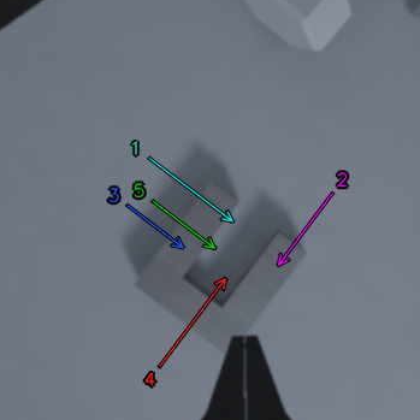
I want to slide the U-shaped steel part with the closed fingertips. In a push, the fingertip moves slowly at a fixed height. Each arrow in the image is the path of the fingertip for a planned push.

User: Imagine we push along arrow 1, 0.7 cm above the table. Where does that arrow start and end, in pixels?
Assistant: From (149, 158) to (232, 221)

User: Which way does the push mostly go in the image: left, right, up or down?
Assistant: right

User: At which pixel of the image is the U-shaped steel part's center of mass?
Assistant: (216, 272)

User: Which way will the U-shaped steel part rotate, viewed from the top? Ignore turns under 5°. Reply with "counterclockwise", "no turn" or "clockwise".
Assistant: clockwise
